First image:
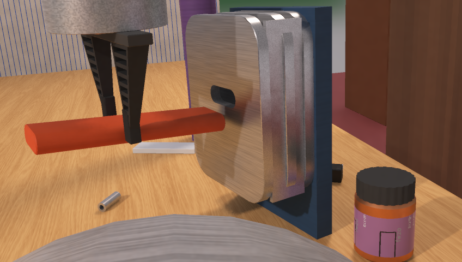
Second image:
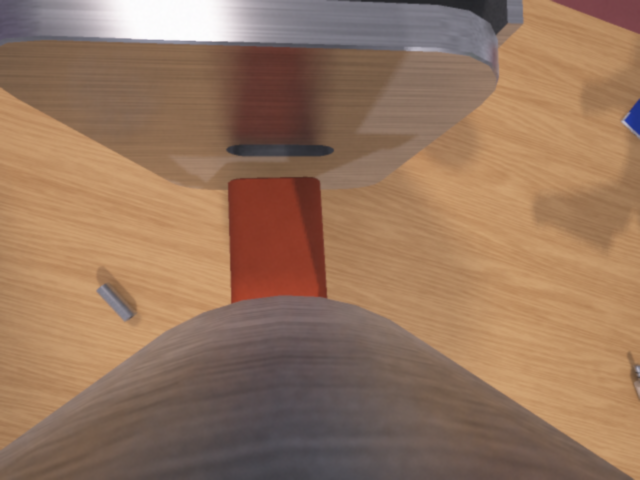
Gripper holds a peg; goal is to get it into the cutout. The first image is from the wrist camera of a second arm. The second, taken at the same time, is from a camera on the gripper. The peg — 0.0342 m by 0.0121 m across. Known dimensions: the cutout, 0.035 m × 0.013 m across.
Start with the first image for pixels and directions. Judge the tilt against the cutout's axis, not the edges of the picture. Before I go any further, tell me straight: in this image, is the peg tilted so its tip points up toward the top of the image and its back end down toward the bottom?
No
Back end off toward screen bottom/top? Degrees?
Toward screen top, 5°
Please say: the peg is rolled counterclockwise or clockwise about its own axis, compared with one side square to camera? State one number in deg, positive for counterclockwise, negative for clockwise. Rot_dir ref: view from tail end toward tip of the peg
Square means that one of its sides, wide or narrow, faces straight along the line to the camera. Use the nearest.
-16
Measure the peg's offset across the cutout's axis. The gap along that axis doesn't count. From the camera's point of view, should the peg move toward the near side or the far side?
Toward the near side.
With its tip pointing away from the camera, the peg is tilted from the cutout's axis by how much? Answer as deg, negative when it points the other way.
+3
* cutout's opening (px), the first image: [222, 96]
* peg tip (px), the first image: [213, 118]
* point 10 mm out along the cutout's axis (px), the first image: [209, 98]
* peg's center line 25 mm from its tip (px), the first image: [181, 122]
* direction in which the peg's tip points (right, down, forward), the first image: [0.84, -0.11, 0.52]
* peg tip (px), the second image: [274, 181]
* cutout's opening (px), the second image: [281, 151]
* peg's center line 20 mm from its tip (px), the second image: [277, 234]
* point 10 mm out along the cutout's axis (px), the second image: [281, 181]
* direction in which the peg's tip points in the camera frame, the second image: [-0.06, -0.99, 0.11]
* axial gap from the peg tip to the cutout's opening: 7.0 mm
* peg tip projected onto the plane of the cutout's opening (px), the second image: [274, 163]
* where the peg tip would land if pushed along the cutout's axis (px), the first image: [221, 116]
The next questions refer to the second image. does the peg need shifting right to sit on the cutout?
yes
